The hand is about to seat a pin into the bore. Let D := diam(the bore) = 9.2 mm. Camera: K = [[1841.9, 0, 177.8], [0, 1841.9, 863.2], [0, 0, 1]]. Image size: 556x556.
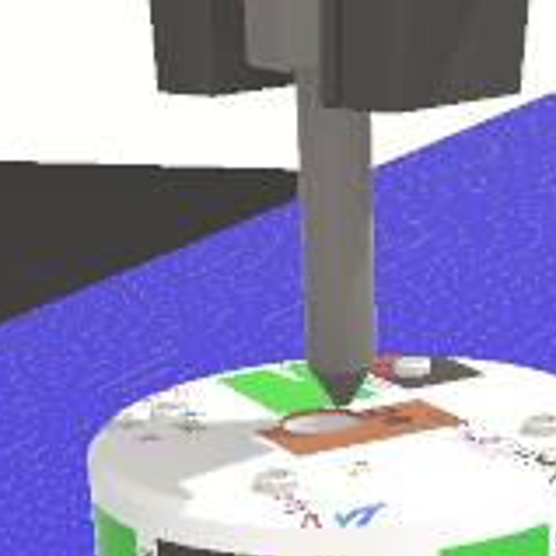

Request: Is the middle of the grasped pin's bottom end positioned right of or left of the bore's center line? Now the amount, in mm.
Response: 2.3 mm right
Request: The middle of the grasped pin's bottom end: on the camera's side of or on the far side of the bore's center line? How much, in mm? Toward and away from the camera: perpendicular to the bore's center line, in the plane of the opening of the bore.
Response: 1.7 mm to the camera's side
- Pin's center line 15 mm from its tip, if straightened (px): [338, 262]
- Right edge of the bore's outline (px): [363, 417]
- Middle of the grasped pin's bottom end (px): [342, 405]
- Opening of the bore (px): [321, 420]
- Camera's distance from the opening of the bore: 20.7 cm
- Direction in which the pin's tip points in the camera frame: [0.07, 0.87, 0.50]
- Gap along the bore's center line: 2.0 mm
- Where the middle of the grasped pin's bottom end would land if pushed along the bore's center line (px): [342, 423]
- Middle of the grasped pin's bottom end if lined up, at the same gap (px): [320, 402]
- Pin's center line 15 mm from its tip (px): [338, 262]
